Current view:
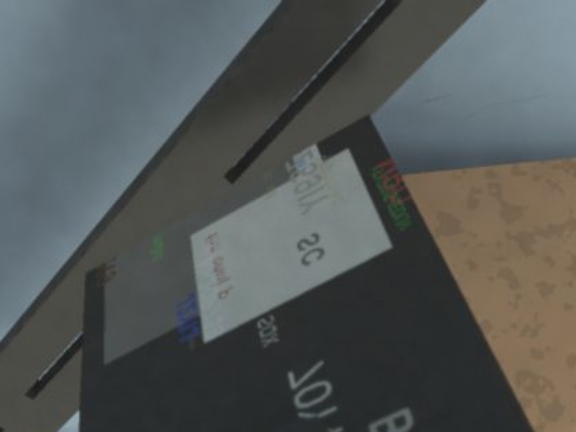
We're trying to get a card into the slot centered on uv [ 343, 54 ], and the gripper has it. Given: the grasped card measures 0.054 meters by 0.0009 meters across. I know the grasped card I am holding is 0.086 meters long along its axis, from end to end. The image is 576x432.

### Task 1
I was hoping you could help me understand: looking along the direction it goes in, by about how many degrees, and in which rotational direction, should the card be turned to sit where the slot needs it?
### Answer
20° counterclockwise

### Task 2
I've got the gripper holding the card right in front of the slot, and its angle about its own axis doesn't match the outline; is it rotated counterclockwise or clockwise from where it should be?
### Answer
It's rotated 20° clockwise from where it should be.

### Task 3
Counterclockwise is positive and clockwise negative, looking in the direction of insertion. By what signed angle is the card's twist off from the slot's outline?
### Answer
-20°

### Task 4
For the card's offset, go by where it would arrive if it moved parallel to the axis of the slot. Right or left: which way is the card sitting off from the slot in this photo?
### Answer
left

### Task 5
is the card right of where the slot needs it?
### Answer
no

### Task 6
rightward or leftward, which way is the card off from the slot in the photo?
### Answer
leftward

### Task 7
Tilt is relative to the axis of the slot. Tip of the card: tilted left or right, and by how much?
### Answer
Left by 8°

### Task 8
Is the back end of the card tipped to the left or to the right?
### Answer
right

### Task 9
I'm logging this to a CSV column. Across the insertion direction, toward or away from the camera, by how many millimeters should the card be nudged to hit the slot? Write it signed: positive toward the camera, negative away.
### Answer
18.9

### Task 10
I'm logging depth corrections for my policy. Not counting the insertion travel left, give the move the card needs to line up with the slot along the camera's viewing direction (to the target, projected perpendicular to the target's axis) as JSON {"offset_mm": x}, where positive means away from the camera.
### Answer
{"offset_mm": -18.9}
